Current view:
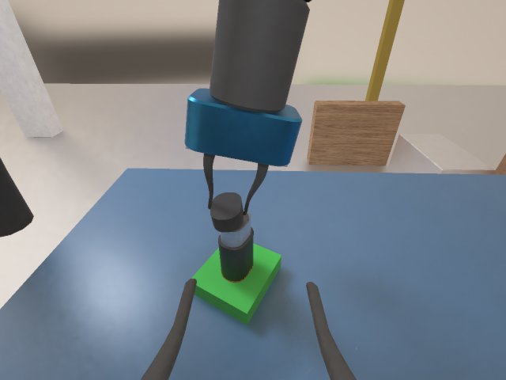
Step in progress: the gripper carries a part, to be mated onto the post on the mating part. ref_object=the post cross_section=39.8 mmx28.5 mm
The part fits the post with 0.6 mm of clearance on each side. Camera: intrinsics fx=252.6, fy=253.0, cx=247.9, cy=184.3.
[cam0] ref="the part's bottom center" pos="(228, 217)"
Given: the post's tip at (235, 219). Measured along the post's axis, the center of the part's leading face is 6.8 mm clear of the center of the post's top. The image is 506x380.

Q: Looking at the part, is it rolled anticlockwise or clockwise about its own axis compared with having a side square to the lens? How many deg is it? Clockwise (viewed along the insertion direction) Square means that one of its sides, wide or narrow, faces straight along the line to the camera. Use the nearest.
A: 14° clockwise

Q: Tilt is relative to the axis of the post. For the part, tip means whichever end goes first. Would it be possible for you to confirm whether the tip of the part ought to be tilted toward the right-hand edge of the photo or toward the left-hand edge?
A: It ought to be tilted toward the left-hand edge.

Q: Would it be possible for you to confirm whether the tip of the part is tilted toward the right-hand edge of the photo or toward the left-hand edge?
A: It is tilted toward the right-hand edge.

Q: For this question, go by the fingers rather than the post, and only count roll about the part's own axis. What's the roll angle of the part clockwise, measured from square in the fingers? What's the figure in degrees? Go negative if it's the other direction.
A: -1

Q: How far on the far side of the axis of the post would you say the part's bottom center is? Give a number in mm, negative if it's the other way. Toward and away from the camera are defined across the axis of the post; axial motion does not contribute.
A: -3.5

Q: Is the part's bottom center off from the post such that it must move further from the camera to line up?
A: Yes

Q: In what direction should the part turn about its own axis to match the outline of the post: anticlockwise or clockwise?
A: Clockwise

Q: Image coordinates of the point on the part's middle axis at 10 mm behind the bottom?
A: (227, 211)

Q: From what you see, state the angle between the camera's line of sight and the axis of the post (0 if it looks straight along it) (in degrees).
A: 49

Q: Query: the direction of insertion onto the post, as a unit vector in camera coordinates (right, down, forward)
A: [0.01, 0.84, 0.55]

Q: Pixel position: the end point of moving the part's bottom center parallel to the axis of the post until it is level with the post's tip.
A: (229, 222)
